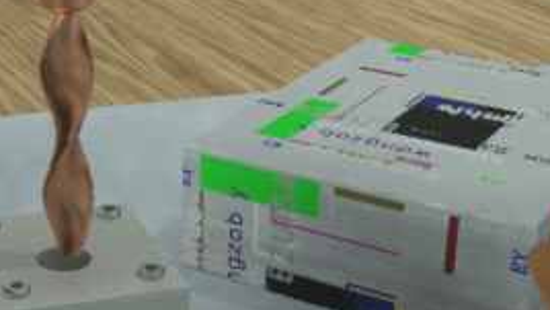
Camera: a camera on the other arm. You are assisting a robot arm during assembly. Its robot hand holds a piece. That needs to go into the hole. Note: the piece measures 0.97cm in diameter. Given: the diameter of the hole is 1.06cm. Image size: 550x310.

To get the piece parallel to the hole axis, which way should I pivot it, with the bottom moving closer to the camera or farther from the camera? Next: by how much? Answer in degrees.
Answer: 0°

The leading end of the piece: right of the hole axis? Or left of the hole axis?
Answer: Right

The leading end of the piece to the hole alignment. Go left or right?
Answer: Left

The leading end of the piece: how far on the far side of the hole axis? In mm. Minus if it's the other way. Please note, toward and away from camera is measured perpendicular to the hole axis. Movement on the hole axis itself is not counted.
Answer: -1.4

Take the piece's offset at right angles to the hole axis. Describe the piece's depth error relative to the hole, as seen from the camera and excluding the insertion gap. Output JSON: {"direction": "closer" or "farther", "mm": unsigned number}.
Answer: {"direction": "closer", "mm": 1.4}
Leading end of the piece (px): [68, 246]
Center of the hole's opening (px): [64, 258]
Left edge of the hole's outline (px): [36, 259]
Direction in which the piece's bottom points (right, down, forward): [0.01, 0.93, 0.36]
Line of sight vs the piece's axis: 64°
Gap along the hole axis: 3.2 mm
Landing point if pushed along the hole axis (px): [68, 261]
